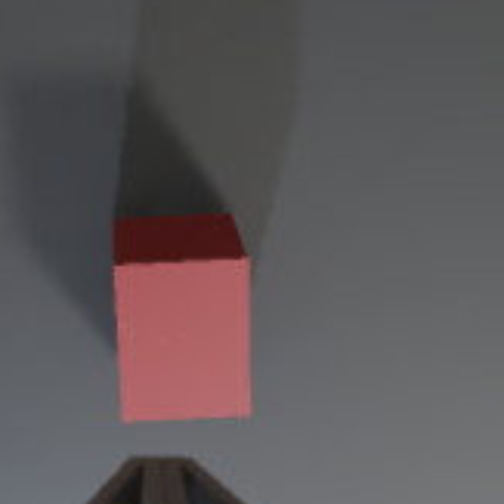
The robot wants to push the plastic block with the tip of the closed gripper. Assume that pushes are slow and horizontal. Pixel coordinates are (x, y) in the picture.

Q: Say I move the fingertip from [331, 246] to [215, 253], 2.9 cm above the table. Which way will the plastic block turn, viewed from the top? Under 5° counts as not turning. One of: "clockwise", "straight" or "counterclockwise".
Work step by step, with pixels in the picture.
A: In the picture, it goes mostly left.
The center of mass is at [178, 314]. Projected to the push's height, it's at [181, 329].
The push's line passes above the center of mass.
Pushing left, above the center of mass, turns it counterclockwise.
Answer: counterclockwise
